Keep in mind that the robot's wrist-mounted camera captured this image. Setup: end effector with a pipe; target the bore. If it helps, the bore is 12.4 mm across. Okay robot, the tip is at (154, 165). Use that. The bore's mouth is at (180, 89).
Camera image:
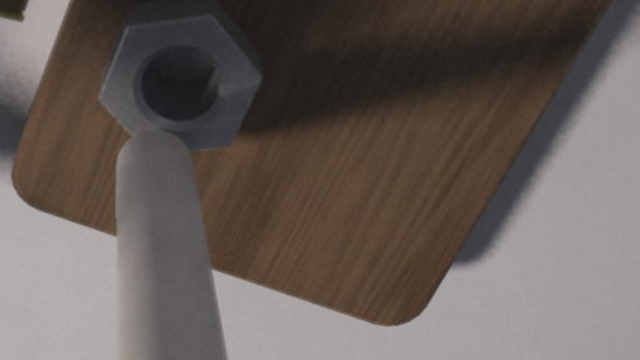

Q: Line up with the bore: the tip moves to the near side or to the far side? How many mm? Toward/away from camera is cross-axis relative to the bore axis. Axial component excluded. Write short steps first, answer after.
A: Tip at (154, 165), bore at (180, 89)
Gap along the axis ≈ 7.4 mm
Pushed straight in, it lands at (155, 144)
Its miss has a component of 56.1 px to the far side
Scale that way ≈ 5.67 px/mm
Offset = 56.1 / 5.67 = 9.9 mm
Answer: 9.9 mm to the near side

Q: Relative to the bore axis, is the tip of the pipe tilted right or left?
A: left

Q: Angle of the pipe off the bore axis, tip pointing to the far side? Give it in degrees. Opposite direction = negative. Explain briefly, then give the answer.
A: If it were straight, the pipe would be seen about 28° from end-on
It's seen about 21° from end-on
Its rear end leans 28 - 21 = 7° to the near side, so its tip points to the far side
Answer: 7
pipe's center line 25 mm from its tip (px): (160, 232)
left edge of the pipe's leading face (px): (116, 164)
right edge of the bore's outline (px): (219, 90)
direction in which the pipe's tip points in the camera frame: [-0.06, -0.36, 0.93]
